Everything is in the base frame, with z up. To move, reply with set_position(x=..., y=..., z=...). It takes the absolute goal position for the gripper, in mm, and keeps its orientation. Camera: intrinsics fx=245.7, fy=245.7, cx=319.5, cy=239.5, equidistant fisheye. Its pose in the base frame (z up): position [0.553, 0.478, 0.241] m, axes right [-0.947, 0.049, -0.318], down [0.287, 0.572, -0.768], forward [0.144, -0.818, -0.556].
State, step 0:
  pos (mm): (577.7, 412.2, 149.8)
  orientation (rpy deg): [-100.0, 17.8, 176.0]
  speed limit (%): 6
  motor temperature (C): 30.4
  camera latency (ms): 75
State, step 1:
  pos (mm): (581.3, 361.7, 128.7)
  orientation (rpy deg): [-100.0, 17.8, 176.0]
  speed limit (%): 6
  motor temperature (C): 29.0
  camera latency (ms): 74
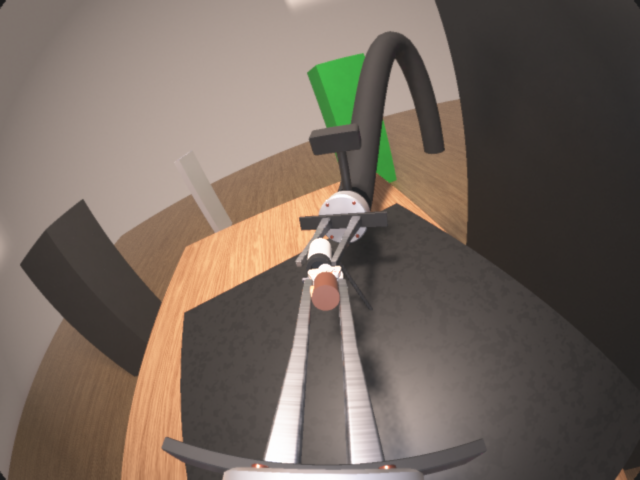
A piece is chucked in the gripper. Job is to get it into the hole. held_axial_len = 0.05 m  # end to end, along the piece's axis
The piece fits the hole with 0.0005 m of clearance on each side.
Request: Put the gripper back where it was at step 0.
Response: set_position(x=577.7, y=412.2, z=149.8)
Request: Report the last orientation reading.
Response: [-100.0, 17.8, 176.0]
